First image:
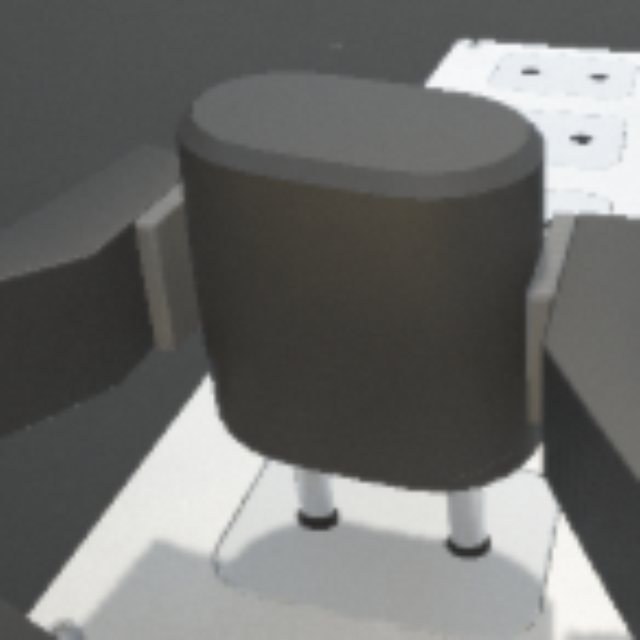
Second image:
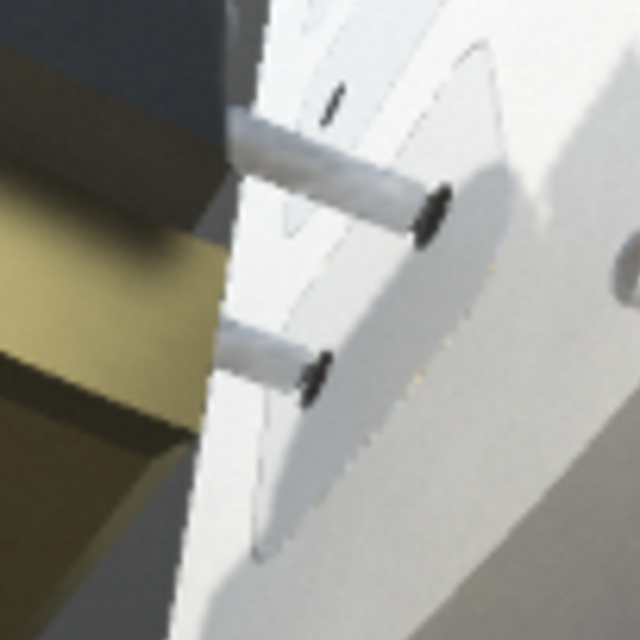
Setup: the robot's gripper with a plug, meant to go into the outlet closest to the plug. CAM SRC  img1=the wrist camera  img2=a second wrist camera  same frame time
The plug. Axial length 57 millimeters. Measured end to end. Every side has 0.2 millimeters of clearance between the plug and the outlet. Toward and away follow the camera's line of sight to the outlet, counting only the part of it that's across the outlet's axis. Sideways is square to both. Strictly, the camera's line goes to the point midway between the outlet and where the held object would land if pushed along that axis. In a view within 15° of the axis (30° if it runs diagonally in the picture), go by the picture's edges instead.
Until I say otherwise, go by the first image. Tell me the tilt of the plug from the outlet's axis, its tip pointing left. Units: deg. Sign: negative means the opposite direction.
0

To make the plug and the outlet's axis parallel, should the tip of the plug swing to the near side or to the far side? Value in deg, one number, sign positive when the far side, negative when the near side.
0

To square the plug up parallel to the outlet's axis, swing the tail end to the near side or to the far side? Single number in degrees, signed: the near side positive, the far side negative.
0

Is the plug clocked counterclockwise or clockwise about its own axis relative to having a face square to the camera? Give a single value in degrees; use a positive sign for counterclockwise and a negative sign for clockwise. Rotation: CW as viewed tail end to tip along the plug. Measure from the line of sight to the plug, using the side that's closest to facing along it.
-20

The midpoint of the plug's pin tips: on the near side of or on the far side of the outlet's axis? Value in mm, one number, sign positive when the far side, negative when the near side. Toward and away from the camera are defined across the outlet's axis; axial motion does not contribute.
0
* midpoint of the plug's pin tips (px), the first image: (391, 524)
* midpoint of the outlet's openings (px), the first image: (391, 530)
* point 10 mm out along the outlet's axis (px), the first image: (384, 476)
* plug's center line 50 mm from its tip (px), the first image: (359, 179)
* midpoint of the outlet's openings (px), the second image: (371, 302)
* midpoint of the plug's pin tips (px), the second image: (357, 296)
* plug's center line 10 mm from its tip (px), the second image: (235, 249)
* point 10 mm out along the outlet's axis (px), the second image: (250, 255)
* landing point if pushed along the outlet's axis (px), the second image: (372, 301)
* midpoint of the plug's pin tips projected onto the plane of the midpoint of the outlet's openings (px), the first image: (392, 530)

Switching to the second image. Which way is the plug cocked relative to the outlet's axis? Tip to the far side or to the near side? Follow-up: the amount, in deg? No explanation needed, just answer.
0°
